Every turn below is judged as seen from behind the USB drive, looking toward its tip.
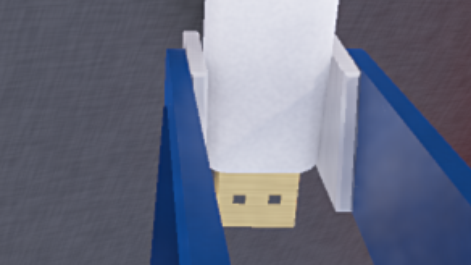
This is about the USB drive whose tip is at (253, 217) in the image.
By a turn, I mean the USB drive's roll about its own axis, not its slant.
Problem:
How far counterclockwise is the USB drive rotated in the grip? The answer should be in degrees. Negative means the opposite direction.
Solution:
-0.6
